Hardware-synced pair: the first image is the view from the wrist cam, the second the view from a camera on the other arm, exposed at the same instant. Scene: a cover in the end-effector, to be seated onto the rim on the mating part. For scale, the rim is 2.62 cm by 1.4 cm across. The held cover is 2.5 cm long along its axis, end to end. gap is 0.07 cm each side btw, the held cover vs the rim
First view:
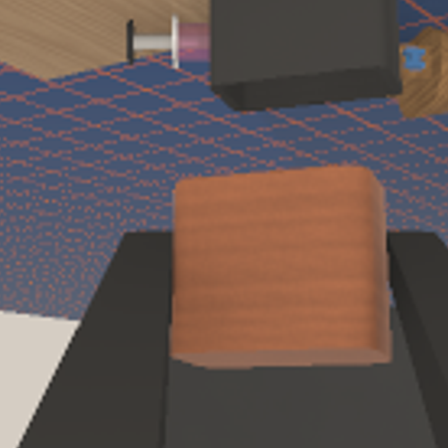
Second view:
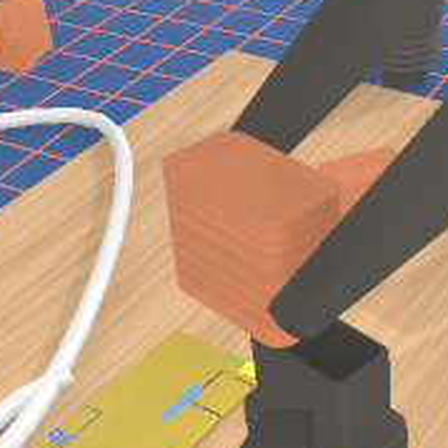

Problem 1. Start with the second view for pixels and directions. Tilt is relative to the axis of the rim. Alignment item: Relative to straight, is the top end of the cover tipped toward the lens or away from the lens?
The top end is tipped 2° away from the lens.
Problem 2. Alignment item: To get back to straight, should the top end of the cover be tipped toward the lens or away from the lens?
The top end should be tipped 2° toward the lens.
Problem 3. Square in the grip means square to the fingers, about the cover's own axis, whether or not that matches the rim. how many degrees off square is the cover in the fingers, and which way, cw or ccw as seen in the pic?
19° ccw
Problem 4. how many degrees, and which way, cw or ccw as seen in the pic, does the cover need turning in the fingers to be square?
19° cw
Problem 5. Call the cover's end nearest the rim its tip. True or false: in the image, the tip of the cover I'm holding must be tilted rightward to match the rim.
True
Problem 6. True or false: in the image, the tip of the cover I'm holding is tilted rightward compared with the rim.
False
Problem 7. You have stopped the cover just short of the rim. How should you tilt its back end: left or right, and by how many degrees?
Left, 2°
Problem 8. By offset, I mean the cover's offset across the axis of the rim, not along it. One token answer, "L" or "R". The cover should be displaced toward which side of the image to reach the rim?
R
